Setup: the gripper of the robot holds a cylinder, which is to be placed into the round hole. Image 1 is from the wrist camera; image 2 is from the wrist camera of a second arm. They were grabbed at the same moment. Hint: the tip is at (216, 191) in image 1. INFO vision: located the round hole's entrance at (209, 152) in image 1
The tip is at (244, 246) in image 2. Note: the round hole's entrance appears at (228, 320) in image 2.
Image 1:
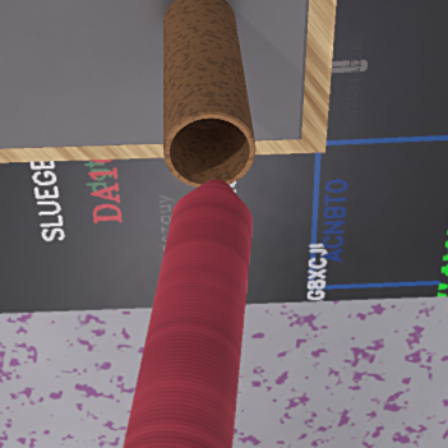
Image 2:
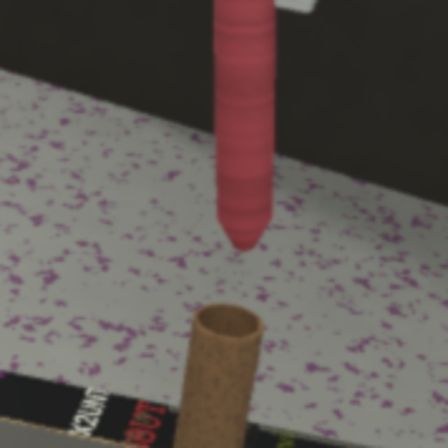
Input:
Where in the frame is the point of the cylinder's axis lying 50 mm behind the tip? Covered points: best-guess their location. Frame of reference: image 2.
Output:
(245, 44)

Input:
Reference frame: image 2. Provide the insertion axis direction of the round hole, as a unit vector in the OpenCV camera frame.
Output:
[-0.12, 0.81, 0.58]

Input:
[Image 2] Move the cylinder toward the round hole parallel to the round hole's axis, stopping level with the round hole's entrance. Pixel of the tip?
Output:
(233, 313)

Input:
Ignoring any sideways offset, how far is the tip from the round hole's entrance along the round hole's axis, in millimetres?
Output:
18.9 mm

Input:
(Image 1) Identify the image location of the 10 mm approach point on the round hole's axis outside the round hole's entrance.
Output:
(212, 182)

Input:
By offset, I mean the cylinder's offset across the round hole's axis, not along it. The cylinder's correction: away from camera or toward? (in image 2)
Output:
Toward the camera.

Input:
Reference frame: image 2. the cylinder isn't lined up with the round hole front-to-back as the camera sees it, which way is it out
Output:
back, away from the camera

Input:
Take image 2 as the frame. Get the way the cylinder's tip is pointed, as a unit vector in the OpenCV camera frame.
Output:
[0.02, 0.81, 0.58]

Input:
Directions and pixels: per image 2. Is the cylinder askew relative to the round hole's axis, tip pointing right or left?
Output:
right

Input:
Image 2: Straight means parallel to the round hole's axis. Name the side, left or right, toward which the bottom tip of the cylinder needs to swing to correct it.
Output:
left

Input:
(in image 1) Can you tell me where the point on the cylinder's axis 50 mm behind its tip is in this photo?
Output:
(180, 427)

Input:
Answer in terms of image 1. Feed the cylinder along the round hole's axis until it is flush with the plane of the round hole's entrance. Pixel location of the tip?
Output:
(211, 133)

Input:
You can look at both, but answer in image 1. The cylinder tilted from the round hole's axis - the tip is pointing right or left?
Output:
right

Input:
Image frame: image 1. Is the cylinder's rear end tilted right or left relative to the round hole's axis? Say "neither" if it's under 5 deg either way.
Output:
left
